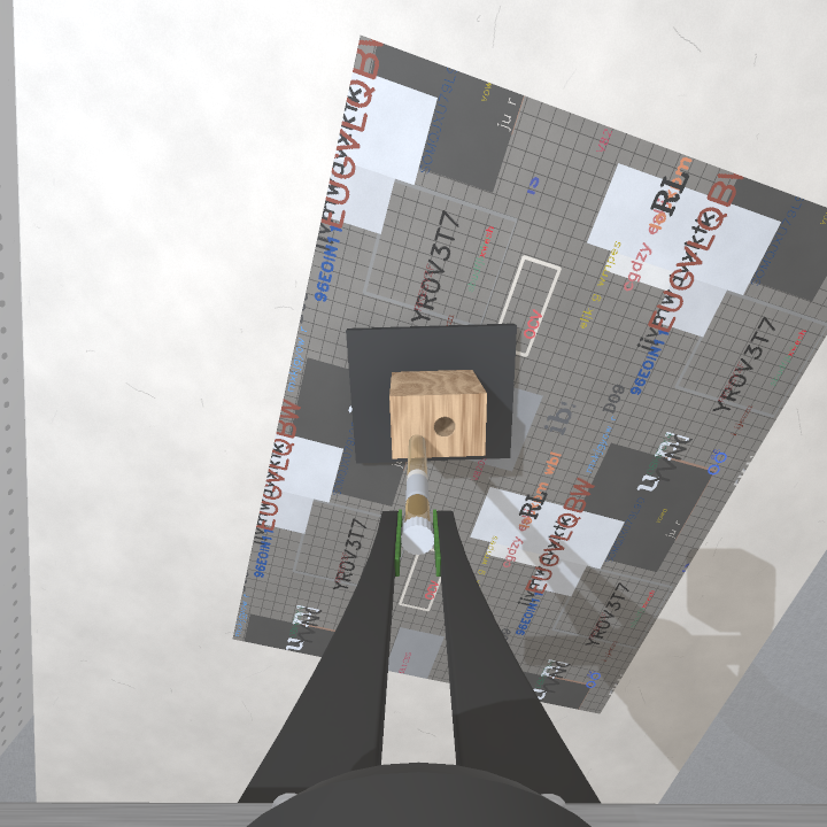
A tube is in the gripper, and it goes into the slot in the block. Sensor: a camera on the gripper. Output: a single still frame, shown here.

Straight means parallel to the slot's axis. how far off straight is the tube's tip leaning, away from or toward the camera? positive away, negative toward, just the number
+3°

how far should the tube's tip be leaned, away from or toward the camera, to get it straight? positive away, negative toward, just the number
-3°

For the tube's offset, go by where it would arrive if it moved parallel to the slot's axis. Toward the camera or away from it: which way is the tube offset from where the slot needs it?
Away

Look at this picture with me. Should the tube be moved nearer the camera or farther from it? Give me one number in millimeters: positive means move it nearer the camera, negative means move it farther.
+4.9 mm

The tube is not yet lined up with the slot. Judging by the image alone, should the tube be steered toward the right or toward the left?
Toward the right

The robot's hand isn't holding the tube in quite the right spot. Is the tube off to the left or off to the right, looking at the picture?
It's off to the left.
